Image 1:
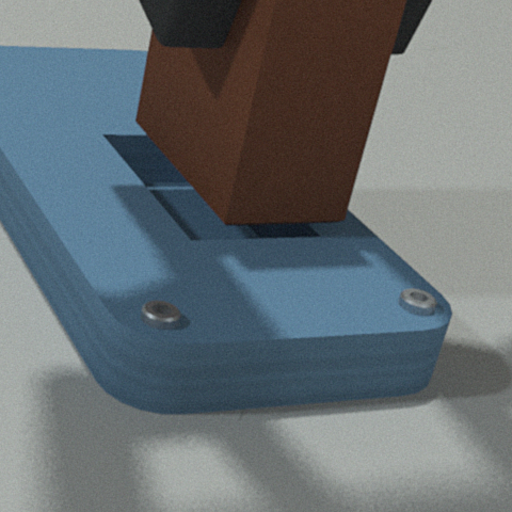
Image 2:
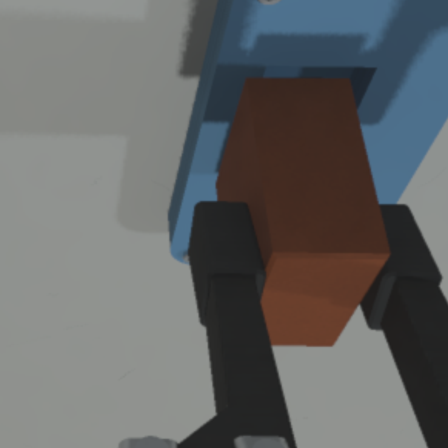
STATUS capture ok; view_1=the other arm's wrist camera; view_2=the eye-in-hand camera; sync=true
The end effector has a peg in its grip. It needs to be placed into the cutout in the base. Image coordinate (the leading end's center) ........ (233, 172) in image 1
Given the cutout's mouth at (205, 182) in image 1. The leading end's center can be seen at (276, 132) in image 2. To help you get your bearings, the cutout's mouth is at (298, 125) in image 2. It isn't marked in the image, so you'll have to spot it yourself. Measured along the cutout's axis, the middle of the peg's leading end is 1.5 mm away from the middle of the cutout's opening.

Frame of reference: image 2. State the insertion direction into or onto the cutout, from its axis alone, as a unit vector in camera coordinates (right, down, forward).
[0.03, -0.84, 0.54]

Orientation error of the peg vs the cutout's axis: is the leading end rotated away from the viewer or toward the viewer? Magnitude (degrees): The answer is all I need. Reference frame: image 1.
away, 1 deg

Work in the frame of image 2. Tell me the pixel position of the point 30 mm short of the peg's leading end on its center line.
(299, 266)

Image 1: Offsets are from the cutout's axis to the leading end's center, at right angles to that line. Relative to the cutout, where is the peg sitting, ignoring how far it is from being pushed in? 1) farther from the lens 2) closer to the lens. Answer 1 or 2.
1

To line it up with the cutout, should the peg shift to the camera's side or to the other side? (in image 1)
the camera's side

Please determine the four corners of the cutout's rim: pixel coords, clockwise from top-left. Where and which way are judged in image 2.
(266, 66), (377, 67), (326, 176), (231, 174)

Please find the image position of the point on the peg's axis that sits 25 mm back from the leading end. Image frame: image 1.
(271, 4)

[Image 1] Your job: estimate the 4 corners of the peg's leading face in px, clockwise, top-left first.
(140, 126), (239, 127), (336, 222), (226, 225)

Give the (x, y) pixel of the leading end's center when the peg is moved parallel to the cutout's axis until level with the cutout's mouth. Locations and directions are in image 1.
(231, 181)

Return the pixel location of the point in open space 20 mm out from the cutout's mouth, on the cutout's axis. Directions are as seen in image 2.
(313, 212)

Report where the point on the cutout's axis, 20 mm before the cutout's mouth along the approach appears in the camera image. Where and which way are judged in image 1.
(233, 49)

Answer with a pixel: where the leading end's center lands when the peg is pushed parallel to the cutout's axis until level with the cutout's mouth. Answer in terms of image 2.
(275, 126)
